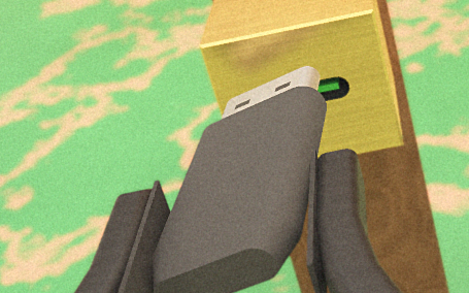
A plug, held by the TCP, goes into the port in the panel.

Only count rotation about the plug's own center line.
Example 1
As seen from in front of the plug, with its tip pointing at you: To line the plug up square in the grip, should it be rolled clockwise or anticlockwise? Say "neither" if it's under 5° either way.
Anticlockwise
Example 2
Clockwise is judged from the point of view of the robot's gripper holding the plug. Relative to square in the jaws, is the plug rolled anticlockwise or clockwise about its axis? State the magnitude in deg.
Anticlockwise, 18°
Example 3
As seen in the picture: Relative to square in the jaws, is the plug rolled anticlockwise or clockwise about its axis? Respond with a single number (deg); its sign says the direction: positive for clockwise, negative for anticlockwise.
-18
